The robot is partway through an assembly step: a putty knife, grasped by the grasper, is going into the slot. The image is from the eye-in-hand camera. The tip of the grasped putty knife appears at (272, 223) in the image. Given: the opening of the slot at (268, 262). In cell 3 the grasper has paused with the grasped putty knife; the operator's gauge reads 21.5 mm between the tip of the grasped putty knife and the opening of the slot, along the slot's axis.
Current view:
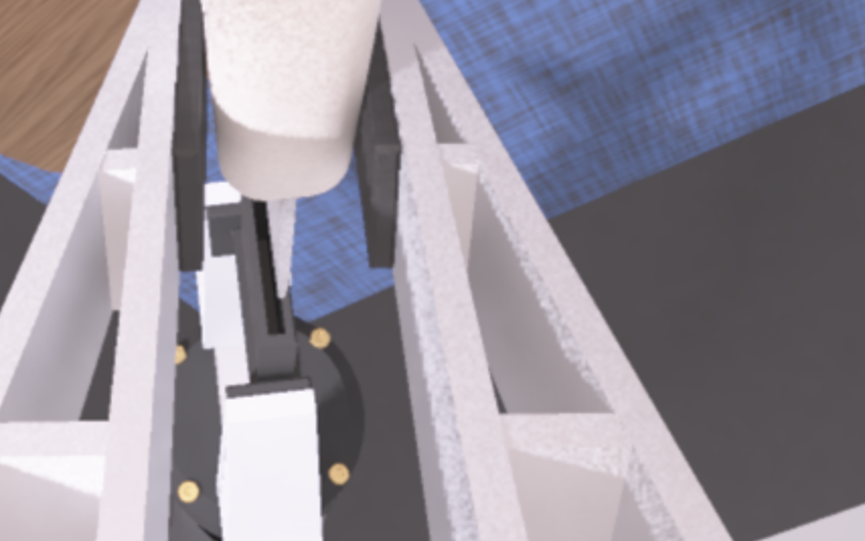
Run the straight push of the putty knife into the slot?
Yes. It's lined up and straight, so slide it straight in.
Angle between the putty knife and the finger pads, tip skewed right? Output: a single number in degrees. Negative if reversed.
0
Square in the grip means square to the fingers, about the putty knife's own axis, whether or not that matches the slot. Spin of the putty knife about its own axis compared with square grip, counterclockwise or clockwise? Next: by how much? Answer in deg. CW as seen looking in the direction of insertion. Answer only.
6° counterclockwise
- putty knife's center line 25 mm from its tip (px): (274, 164)
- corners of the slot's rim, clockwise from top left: (250, 194), (268, 192), (286, 333), (268, 335)
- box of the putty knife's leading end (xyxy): [260, 152, 284, 297]
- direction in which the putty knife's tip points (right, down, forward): [0.01, 0.42, 0.91]
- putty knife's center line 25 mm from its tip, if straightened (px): (275, 163)
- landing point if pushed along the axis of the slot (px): (270, 264)
